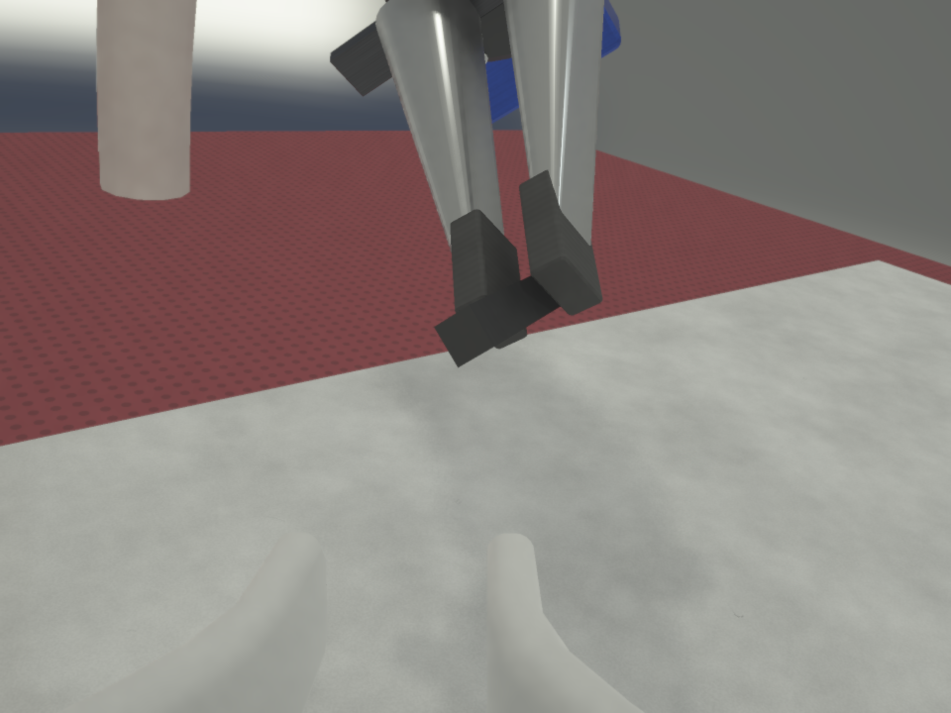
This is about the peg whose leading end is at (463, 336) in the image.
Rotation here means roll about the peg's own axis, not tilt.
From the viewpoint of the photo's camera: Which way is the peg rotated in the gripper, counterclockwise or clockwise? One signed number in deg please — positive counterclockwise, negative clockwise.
5
